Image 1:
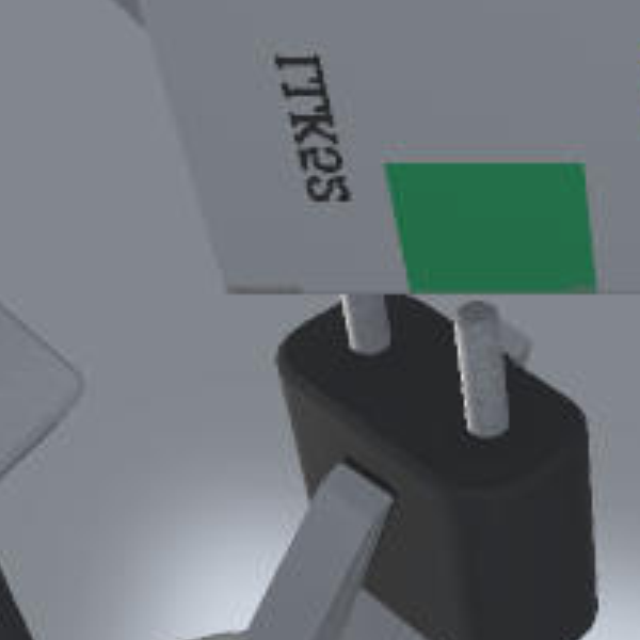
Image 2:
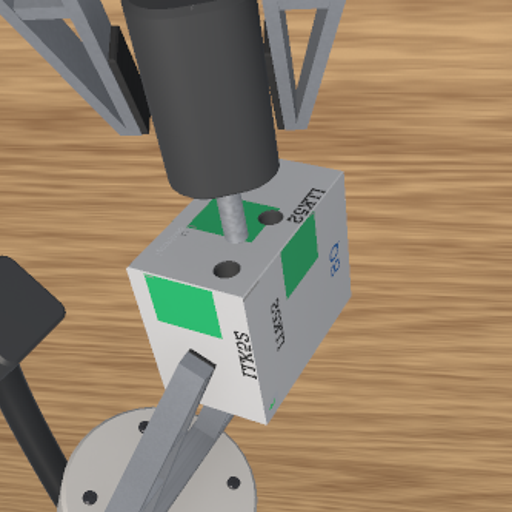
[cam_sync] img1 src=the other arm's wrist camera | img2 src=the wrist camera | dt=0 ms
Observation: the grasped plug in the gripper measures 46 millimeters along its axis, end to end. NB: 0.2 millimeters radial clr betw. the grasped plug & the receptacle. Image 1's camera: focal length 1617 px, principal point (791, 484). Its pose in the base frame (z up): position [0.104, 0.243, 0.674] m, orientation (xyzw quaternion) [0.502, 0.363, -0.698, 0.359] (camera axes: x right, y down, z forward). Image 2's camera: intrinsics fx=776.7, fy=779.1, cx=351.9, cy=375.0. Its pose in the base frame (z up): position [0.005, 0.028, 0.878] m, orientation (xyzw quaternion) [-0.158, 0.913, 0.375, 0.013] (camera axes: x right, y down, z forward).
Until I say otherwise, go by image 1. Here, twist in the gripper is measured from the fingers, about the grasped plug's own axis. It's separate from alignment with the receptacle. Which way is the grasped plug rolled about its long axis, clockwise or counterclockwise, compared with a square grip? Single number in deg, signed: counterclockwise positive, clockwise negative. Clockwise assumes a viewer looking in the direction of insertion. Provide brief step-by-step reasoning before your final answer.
Across its tip, its midline runs from (395, 279) to (427, 260)
Square in the fingers, that would run from (399, 281) to (423, 258)
So it's rolled about 16° counterclockwise
=> 16

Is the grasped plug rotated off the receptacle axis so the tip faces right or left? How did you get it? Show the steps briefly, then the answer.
Tip at (411, 270)
30 mm back along its center line: (442, 480)
If it were straight, that would be at (454, 484)
The difference has a component of 11.0 px left
At about 9.0 px/mm, that's 11.0 / 9.0 = 1.2 mm
Its tail end leans asin(1.2 / 30) = 2° that way, so its tip points right
=> right

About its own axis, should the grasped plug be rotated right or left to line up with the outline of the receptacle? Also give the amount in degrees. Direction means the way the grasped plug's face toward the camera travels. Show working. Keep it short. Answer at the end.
Across its tip, its midline runs from (395, 279) to (427, 260)
Matched to the receptacle, that would run from (408, 283) to (414, 257)
So it's rolled about 40° left
=> right, 40°

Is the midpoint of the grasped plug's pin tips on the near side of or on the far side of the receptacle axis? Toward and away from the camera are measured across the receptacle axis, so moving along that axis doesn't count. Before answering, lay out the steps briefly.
Image 1: tip at (411, 270), receptacle at (450, 166)
Image 2: tip at (227, 208), receptacle at (249, 242)
Let g be the gap along the axis, d the offset away from image 1's camera, and s the offset to the right in image 1
s ≈ -5.5 mm
In image 1 it looks 9.5 mm out along the axis: 0.85 g - 0.53 d - 0.01 s = 9.5
In image 2 it looks -3.1 mm across the axis (right is positive): 0.65 d + 0.76 s = -3.1
Solving: g = 12.1 mm, d = 1.7 mm
=> far side

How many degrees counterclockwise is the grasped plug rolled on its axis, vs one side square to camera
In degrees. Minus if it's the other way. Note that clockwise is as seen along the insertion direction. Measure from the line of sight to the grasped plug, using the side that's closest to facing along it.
-35

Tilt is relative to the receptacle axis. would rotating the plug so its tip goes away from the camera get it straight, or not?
yes

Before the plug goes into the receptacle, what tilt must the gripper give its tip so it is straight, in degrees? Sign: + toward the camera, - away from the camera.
-2°
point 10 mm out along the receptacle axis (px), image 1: (465, 252)
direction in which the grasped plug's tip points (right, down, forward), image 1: [0.05, -0.70, -0.71]
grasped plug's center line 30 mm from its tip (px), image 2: (196, 59)
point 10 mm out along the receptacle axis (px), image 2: (242, 201)
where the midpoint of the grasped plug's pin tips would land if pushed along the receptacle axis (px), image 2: (236, 258)
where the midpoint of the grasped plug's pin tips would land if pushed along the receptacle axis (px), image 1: (390, 166)
